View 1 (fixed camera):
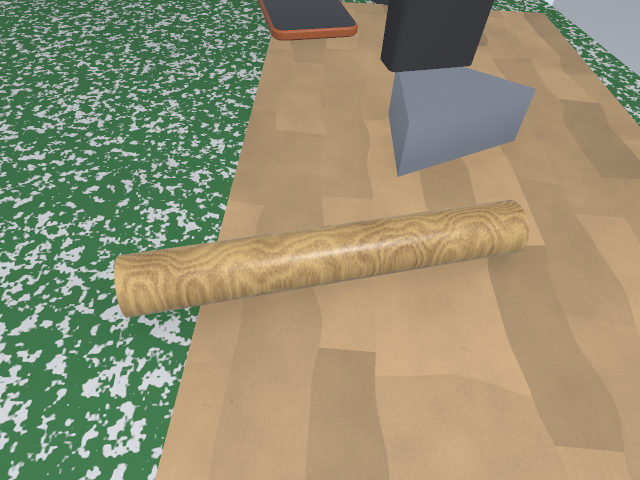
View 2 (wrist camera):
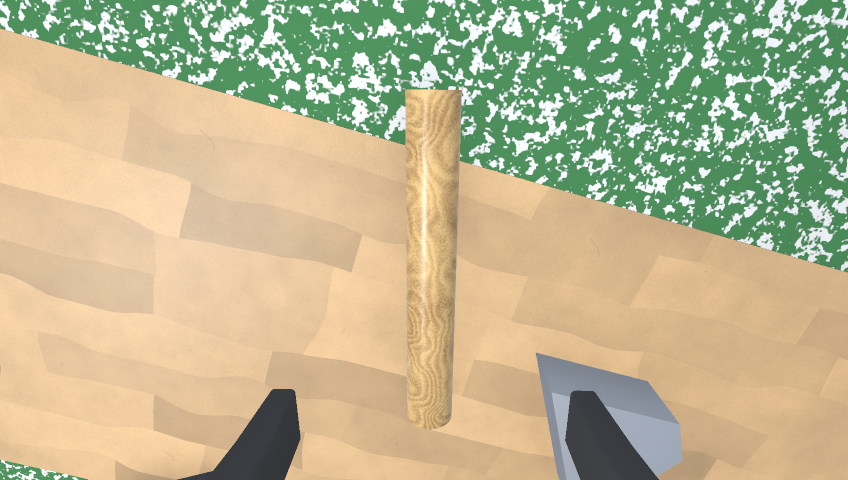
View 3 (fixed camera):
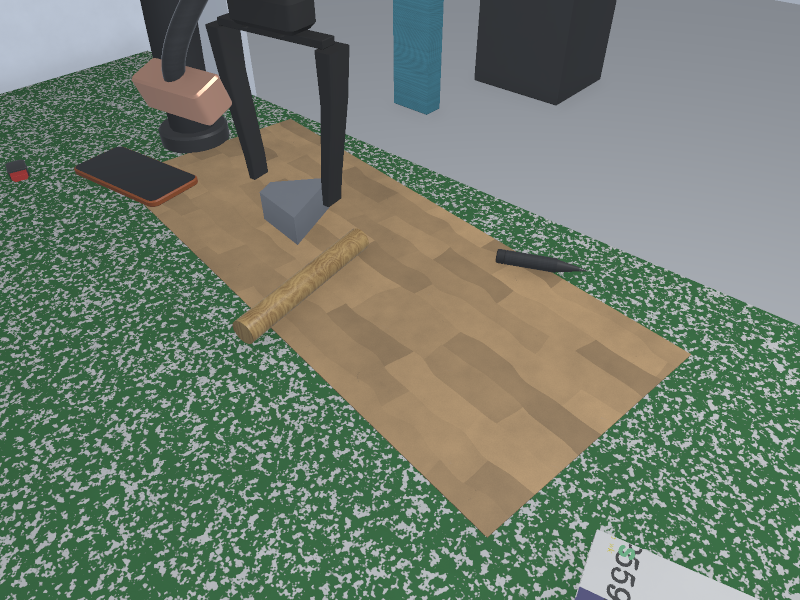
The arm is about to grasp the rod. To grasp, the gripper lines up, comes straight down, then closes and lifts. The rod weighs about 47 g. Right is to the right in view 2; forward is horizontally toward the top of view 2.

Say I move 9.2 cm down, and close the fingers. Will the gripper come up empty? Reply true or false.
true

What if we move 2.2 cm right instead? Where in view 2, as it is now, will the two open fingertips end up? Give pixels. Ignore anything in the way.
[376, 416] and [647, 418]

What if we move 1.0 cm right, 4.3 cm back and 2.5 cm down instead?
[357, 465] and [564, 467]

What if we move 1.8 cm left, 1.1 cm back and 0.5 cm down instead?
[245, 433] and [495, 435]

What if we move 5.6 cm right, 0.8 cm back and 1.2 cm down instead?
[492, 411] and [737, 413]

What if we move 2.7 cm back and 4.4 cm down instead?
[336, 396] and [527, 397]

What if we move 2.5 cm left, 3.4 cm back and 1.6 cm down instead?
[245, 466] and [466, 469]

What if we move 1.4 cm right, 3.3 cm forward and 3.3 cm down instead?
[361, 261] and [593, 261]
